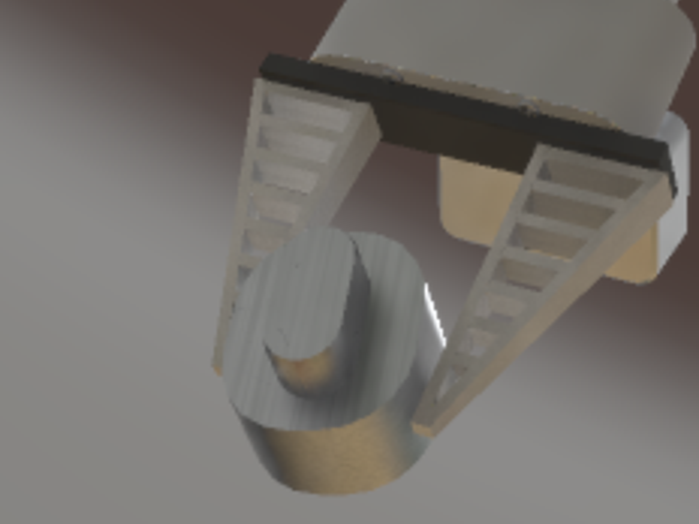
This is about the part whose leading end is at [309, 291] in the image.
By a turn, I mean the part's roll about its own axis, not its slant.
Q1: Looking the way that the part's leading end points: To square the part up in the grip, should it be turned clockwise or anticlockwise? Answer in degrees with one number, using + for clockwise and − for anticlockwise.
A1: -16.8
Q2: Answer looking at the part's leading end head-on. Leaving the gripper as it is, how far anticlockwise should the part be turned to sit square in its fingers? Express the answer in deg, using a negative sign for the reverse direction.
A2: -16.8
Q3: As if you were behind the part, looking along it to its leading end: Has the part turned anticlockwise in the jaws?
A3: no
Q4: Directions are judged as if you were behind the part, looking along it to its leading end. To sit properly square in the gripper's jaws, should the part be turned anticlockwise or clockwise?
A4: anticlockwise
